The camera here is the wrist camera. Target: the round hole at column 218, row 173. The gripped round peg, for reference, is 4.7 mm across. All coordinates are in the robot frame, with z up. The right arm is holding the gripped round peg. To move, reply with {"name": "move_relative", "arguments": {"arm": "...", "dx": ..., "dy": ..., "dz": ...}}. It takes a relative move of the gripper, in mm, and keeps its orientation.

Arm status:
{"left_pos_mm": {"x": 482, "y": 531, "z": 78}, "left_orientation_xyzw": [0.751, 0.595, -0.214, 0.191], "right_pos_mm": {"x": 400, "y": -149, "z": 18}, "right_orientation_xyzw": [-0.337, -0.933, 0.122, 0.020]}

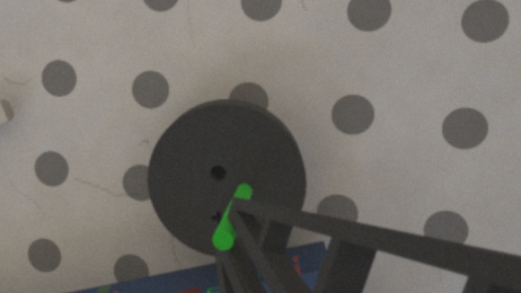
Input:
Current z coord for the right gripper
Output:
18 mm

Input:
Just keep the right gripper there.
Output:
{"name": "move_relative", "arguments": {"arm": "right", "dx": 0, "dy": 0, "dz": 0}}
